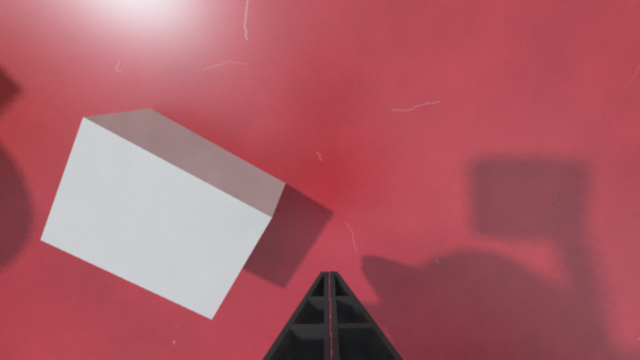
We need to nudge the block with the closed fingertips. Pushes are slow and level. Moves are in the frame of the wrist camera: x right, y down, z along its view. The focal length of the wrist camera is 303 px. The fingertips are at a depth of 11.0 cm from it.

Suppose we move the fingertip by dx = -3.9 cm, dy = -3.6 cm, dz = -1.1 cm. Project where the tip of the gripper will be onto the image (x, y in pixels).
(212, 183)

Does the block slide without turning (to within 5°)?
No.

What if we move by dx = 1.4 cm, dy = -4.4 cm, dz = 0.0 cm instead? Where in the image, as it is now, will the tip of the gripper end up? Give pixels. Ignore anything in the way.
(369, 161)

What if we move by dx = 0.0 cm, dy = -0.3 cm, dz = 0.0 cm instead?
(329, 273)

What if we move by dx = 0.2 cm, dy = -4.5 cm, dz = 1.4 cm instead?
(332, 161)

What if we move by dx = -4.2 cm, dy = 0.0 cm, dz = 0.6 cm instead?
(220, 276)

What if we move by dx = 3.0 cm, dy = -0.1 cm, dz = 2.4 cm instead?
(395, 261)
